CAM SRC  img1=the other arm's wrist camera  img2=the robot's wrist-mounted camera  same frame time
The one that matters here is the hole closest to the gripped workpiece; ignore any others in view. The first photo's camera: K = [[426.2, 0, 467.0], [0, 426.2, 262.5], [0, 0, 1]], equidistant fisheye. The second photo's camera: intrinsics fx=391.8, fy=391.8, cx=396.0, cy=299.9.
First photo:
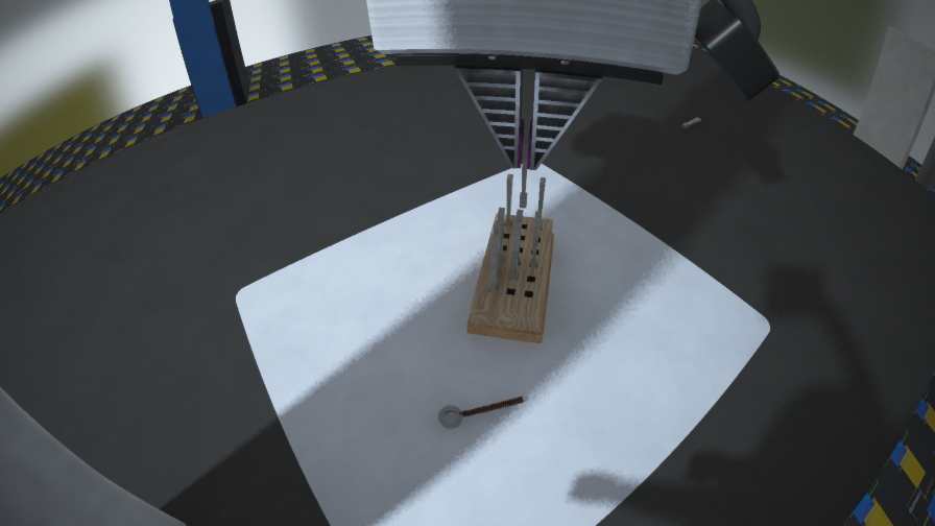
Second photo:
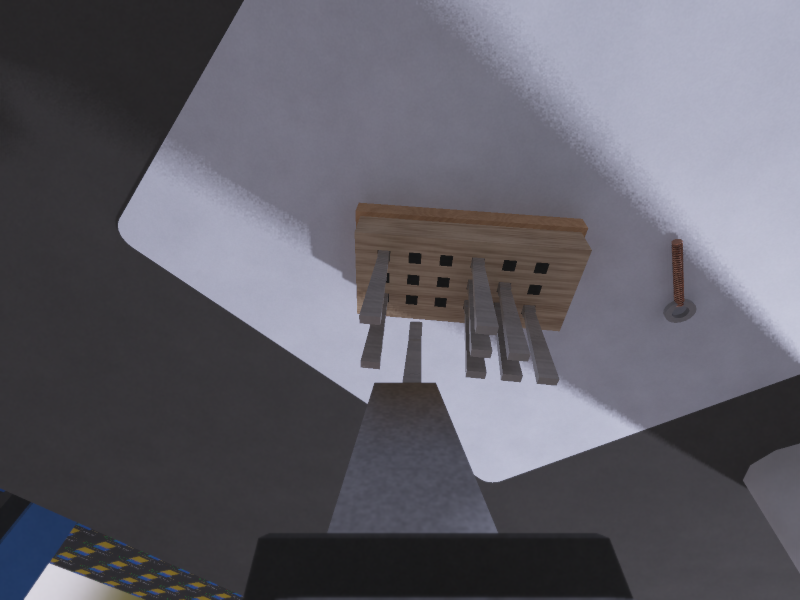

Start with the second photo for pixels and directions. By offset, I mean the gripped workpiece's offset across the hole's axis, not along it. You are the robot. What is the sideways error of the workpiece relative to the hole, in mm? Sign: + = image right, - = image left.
+3 mm

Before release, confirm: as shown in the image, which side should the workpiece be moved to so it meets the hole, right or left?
Left
